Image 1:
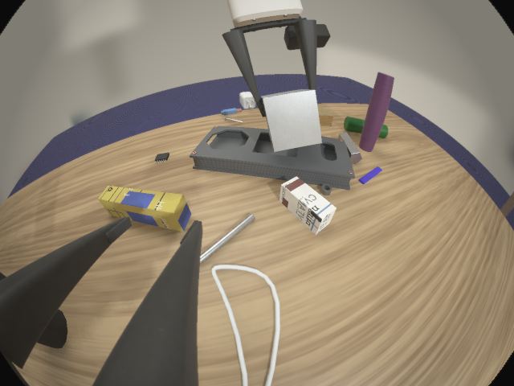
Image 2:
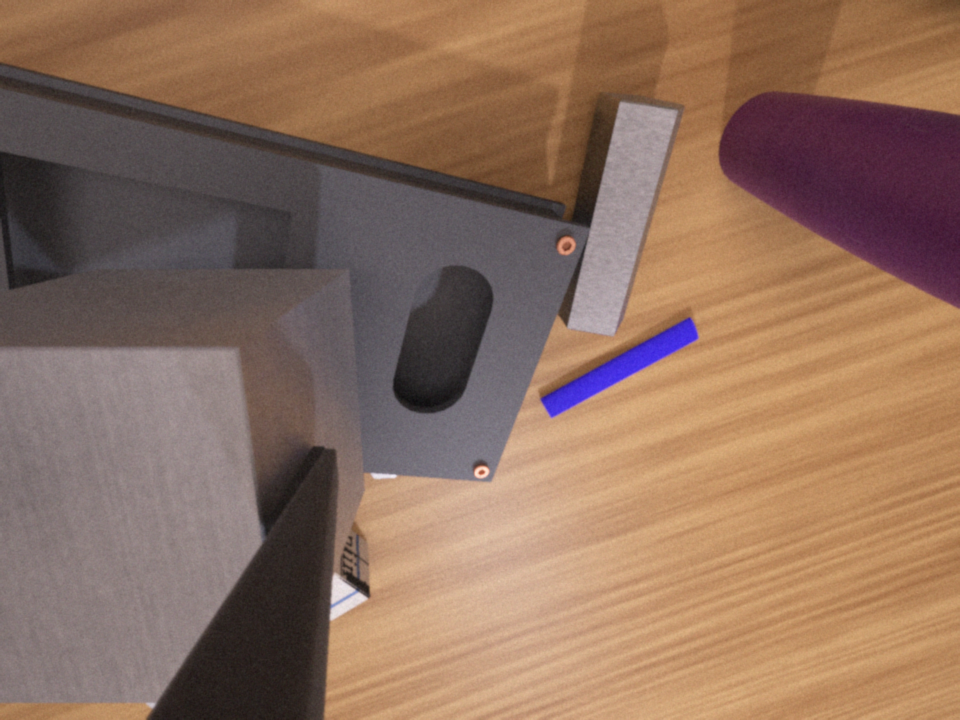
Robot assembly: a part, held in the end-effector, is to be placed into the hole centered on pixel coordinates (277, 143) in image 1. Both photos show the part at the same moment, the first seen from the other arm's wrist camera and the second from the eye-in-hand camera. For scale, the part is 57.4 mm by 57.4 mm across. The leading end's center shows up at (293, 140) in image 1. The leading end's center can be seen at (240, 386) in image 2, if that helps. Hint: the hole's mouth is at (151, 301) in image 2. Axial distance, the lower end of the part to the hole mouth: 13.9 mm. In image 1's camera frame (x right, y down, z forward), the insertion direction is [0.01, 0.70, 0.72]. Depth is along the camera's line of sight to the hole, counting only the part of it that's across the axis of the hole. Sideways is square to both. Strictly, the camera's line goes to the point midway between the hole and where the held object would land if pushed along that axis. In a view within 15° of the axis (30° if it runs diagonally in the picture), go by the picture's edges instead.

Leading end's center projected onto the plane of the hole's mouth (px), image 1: (292, 149)

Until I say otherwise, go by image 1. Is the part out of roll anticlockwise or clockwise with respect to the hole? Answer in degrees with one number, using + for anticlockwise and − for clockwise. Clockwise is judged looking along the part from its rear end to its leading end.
15

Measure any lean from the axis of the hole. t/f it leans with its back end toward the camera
false

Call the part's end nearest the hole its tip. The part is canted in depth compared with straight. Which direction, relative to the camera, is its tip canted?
Toward the camera

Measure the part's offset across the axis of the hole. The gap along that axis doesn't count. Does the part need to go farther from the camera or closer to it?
Farther from the camera, by 13.3 mm.

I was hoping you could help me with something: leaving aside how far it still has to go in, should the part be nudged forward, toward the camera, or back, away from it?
back
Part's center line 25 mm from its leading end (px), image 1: (290, 122)
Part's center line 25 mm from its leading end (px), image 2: (190, 429)
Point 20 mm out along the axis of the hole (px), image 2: (125, 342)
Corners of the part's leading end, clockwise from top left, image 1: (270, 139), (308, 132), (321, 143), (274, 152)
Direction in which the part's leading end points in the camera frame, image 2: [0.00, -0.31, 0.95]
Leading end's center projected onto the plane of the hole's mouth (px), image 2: (248, 356)

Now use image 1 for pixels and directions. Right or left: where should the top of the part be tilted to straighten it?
right

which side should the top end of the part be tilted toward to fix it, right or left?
right
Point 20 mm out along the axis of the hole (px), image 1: (277, 130)
